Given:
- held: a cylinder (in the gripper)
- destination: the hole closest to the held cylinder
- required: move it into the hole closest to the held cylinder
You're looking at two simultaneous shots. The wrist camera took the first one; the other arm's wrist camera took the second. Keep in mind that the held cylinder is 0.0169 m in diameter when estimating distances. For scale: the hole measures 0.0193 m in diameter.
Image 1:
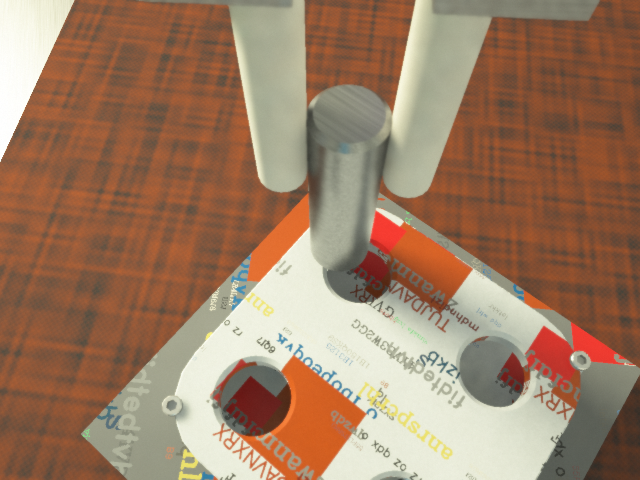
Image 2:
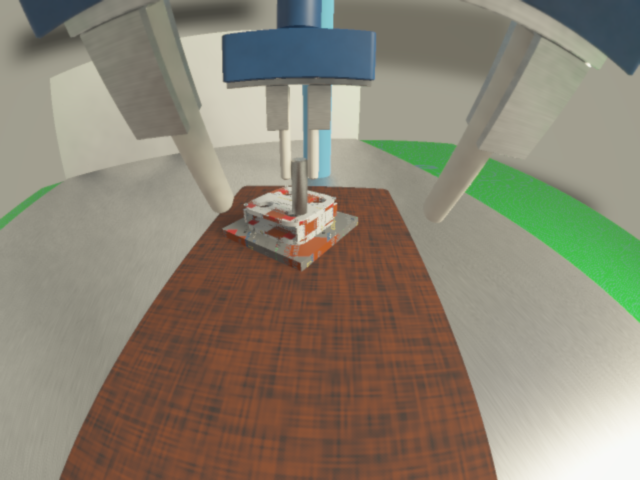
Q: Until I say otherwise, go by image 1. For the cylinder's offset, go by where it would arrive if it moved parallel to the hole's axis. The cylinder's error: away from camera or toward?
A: Away from the camera.
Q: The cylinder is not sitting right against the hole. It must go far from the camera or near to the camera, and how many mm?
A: Near to the camera, by 5 mm.
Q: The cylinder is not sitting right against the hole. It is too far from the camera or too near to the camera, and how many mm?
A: Too far from the camera, by 5 mm.
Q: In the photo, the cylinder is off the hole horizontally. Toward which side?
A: The left side
